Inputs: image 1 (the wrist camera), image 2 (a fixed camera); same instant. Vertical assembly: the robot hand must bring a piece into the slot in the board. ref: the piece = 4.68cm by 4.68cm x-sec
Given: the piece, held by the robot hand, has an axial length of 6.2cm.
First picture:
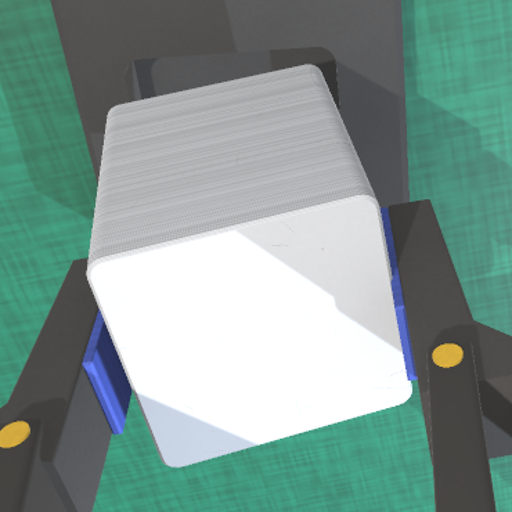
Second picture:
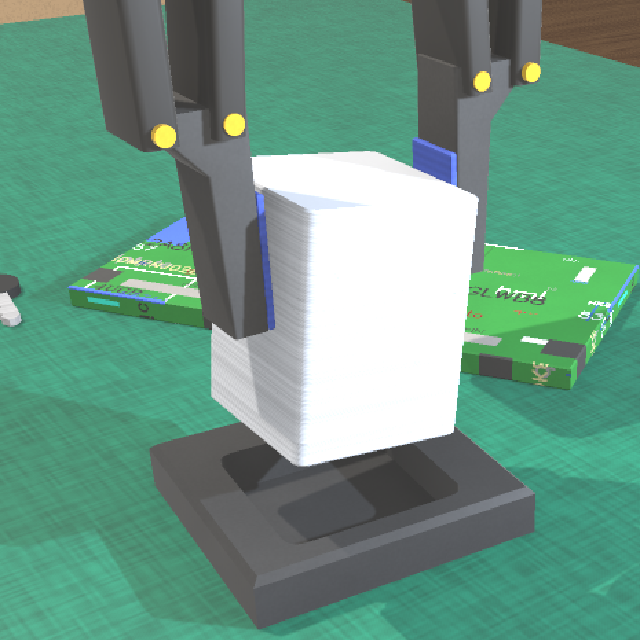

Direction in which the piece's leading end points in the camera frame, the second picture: [-0.12, 0.89, 0.44]
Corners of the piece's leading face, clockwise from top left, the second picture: (209, 395), (360, 369), (455, 433), (298, 468)
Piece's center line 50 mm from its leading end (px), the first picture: (259, 301)
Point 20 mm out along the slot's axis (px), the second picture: (333, 407)
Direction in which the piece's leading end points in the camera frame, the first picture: [-0.26, -0.47, 0.84]
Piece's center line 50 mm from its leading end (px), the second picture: (342, 225)
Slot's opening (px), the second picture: (338, 473)
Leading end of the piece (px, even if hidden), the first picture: (238, 176)
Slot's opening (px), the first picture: (243, 146)
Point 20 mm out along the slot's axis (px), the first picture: (238, 186)
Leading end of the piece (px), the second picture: (332, 414)
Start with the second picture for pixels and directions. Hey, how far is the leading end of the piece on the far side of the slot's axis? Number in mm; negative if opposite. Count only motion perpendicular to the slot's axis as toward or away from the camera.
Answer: 1.2
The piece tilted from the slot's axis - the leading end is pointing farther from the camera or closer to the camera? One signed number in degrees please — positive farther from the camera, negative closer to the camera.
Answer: -4.1
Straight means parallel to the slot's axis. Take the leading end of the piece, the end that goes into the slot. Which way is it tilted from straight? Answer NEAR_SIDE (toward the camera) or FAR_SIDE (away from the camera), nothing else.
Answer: NEAR_SIDE
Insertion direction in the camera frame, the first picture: [-0.13, -0.51, 0.85]
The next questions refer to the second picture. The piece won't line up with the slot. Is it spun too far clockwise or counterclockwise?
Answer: It's spun 5.6° too far counterclockwise.
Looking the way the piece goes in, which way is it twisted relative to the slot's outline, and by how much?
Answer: Counterclockwise, 5.6°
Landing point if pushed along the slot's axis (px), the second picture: (336, 471)
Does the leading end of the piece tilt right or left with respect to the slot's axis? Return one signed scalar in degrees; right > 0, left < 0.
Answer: -6.4
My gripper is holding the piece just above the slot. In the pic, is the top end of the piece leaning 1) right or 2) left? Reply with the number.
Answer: 1
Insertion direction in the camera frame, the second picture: [-0.02, 0.86, 0.52]
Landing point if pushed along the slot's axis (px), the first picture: (242, 141)
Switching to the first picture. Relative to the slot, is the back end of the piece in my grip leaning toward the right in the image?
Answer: Yes
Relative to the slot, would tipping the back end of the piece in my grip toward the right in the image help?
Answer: No
